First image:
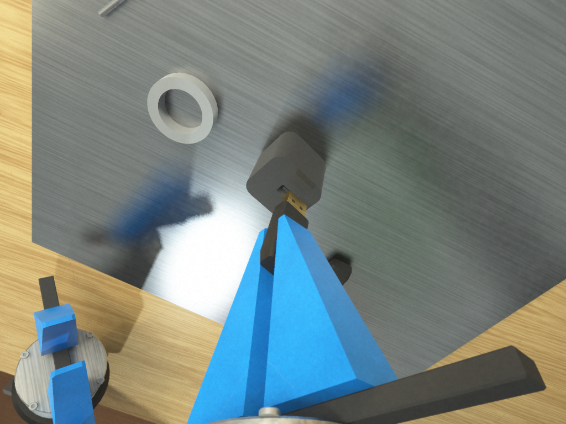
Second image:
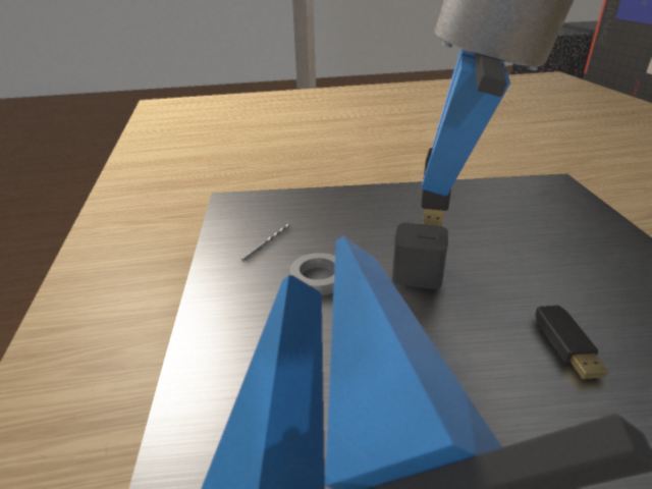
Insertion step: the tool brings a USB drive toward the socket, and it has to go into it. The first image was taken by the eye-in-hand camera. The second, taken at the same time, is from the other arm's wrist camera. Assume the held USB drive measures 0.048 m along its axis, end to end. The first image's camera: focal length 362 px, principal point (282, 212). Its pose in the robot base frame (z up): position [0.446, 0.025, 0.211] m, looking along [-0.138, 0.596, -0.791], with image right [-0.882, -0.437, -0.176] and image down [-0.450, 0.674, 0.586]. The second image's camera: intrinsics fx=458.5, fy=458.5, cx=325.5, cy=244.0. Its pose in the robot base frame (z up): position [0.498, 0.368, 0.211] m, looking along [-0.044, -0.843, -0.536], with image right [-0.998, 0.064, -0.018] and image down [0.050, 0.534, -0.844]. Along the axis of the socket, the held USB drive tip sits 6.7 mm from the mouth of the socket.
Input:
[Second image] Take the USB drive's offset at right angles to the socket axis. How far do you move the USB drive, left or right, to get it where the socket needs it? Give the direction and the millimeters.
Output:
2 mm left
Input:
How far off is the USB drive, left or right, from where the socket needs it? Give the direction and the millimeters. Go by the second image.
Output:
2 mm right
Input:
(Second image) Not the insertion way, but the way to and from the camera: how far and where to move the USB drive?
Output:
5 mm closer to the camera
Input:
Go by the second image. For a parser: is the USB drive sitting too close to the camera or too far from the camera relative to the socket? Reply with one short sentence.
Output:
It is too far from the camera.
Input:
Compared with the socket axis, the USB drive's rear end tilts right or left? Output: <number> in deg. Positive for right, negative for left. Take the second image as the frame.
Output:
0
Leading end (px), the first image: (295, 200)
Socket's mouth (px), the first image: (288, 195)
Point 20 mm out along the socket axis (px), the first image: (281, 218)
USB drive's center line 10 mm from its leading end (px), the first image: (292, 212)
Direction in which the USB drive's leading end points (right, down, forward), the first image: [0.17, -0.58, 0.80]
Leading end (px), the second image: (432, 224)
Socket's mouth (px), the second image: (427, 236)
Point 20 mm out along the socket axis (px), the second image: (431, 208)
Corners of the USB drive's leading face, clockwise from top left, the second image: (423, 221), (442, 223), (442, 226), (422, 224)
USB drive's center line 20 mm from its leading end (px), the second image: (436, 195)
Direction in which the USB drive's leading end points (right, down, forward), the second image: [0.02, 0.85, 0.53]
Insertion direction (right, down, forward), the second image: [0.02, 0.84, 0.54]
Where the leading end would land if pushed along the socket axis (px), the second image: (431, 233)
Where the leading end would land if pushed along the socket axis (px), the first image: (297, 193)
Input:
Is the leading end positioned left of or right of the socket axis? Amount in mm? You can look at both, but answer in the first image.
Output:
Right, 4 mm
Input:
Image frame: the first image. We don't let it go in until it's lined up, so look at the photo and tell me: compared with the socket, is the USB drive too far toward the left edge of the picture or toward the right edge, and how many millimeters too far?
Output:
Toward the right edge, 4 mm
